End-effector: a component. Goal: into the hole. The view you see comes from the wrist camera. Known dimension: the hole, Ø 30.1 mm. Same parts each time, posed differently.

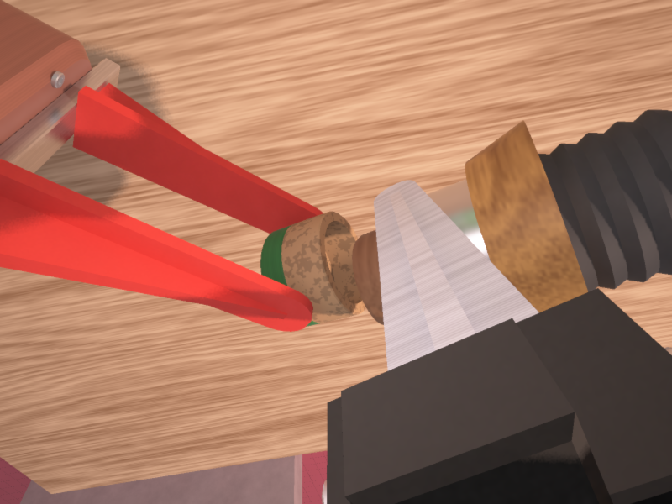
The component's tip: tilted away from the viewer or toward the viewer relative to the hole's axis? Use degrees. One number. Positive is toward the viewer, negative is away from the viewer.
-1
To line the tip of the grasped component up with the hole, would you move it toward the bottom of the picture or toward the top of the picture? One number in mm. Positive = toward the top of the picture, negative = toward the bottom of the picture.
8.5
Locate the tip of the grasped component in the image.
(375, 280)
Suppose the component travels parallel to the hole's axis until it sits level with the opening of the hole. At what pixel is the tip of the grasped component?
(338, 290)
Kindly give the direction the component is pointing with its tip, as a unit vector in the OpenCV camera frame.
[-0.85, 0.30, 0.44]

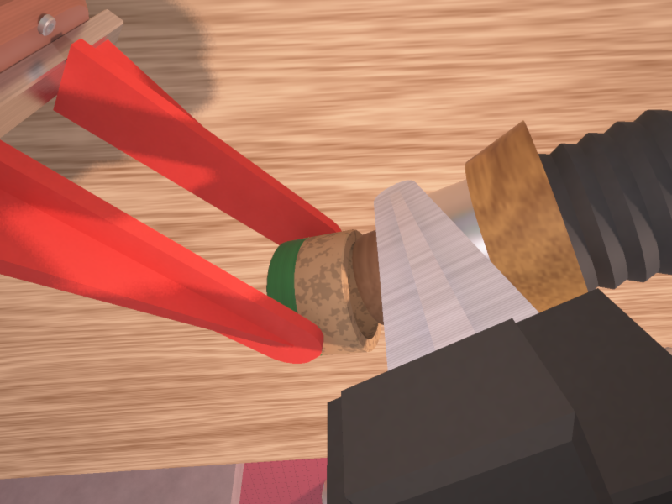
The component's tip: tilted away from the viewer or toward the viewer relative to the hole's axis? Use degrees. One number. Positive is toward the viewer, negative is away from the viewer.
-7
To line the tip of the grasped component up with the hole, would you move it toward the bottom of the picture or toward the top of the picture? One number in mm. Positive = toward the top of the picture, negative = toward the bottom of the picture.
-2.2
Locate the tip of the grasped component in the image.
(375, 280)
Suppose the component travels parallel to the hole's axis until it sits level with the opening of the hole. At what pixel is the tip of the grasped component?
(366, 281)
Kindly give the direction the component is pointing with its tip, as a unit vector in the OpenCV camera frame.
[-0.85, 0.30, 0.44]

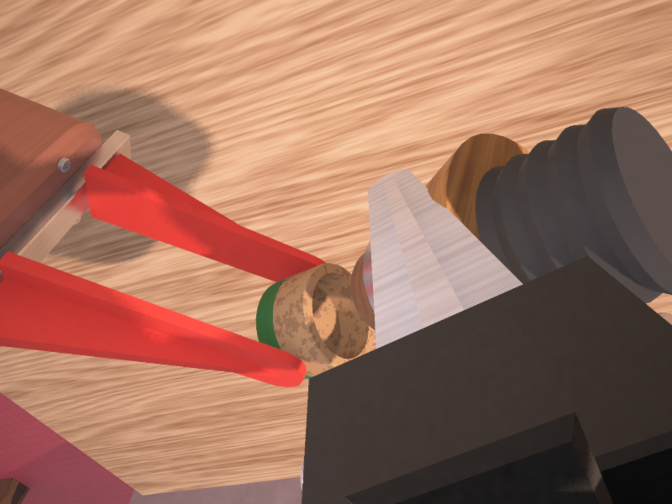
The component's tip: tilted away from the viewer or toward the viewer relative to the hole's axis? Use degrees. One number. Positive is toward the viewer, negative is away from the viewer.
-17
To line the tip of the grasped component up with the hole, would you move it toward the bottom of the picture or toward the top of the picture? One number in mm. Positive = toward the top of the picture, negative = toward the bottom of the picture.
-3.0
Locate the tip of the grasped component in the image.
(385, 292)
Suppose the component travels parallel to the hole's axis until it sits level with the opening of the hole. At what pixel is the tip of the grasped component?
(347, 303)
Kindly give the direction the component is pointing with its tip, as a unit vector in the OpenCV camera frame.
[-0.55, 0.30, 0.78]

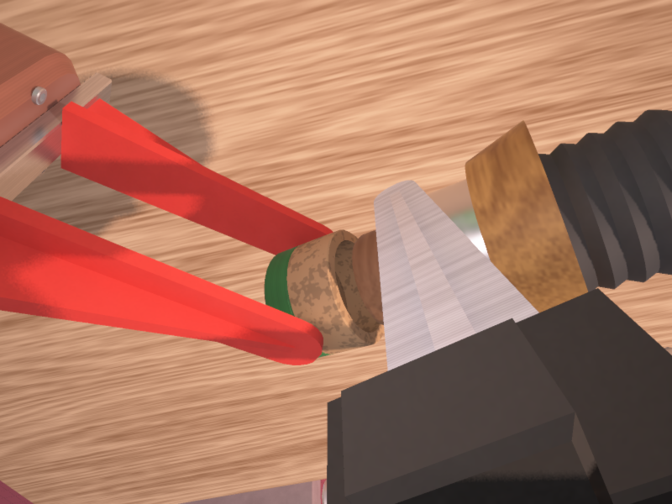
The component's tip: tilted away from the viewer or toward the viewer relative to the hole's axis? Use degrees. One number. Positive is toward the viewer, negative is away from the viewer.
0
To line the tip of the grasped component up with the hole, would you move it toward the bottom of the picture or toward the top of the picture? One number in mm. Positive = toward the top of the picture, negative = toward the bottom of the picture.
0.0
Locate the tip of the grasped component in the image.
(375, 280)
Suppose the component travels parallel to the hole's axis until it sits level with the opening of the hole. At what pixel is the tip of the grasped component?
(360, 285)
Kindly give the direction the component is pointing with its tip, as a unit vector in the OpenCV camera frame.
[-0.85, 0.30, 0.44]

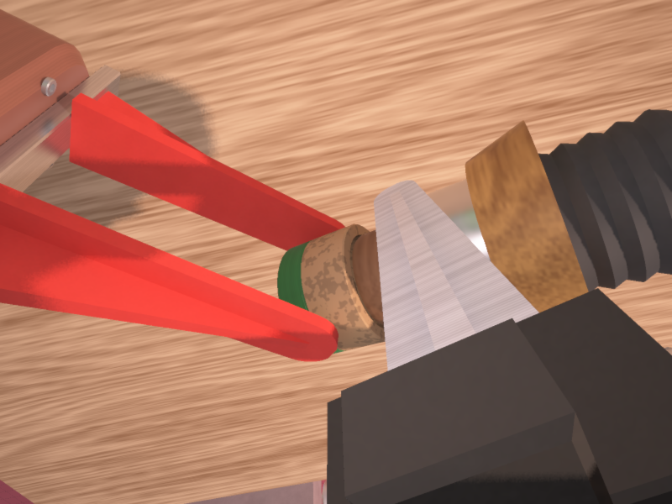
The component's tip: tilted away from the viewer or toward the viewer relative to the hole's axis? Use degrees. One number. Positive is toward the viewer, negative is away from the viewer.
0
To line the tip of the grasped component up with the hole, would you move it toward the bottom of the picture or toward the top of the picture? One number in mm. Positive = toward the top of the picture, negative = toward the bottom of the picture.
0.1
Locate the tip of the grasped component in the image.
(375, 280)
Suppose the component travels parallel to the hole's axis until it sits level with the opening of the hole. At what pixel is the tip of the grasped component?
(374, 280)
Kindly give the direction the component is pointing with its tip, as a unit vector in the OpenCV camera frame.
[-0.85, 0.30, 0.44]

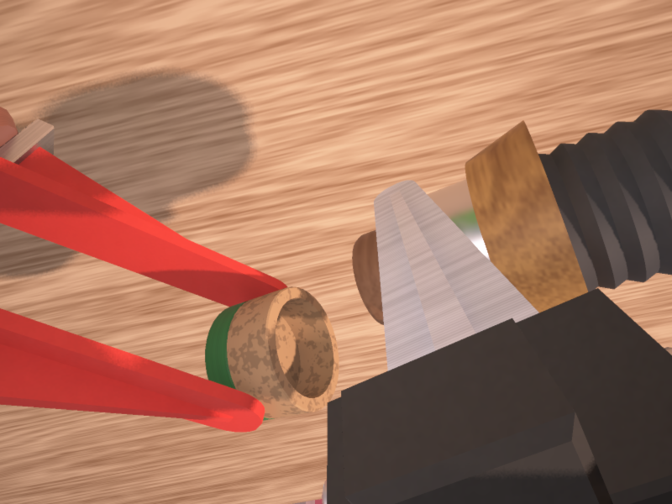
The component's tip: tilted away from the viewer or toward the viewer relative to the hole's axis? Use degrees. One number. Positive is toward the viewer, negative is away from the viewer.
0
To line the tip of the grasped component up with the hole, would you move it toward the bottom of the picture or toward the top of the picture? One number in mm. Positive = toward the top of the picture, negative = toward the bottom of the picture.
-13.5
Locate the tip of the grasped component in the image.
(375, 280)
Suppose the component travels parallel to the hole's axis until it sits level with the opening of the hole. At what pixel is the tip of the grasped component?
(316, 298)
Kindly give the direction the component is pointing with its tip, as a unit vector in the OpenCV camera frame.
[-0.85, 0.30, 0.44]

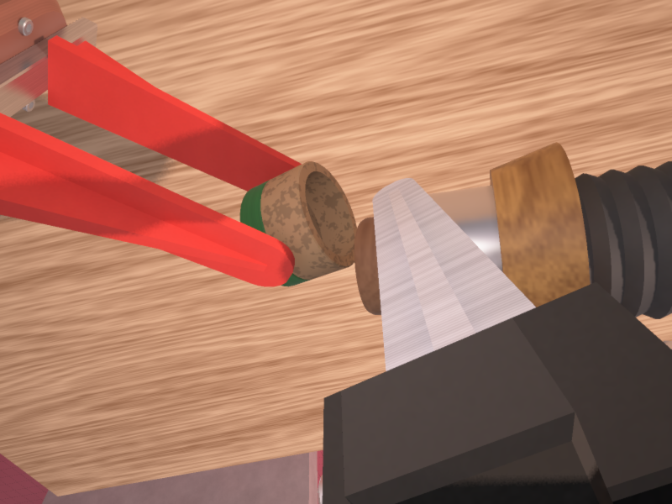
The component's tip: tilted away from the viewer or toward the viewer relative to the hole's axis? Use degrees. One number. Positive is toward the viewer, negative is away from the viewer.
6
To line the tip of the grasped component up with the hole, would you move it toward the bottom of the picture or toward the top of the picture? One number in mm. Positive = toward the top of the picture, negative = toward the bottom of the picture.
19.9
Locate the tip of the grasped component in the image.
(368, 266)
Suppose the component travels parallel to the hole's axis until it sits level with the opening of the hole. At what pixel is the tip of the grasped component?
(341, 275)
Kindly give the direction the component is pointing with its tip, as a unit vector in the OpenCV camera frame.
[-0.94, 0.10, 0.33]

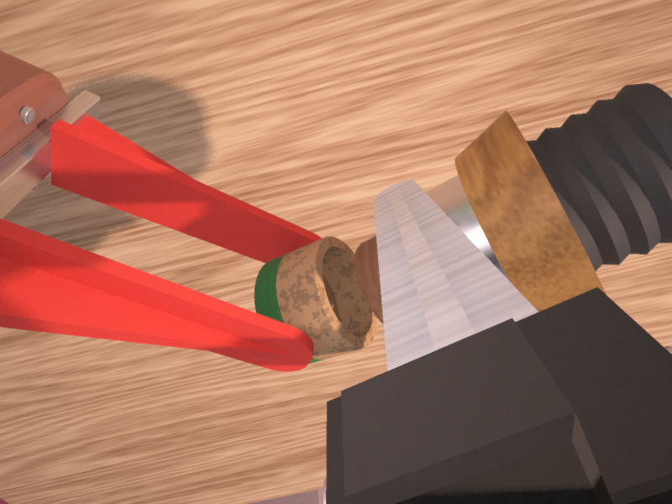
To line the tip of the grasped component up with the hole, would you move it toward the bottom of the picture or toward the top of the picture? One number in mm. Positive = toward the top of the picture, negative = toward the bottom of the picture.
2.2
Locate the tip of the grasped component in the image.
(379, 287)
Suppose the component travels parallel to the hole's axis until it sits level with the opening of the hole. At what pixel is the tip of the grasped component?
(351, 296)
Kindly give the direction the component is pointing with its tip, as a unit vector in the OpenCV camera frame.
[-0.81, 0.42, 0.42]
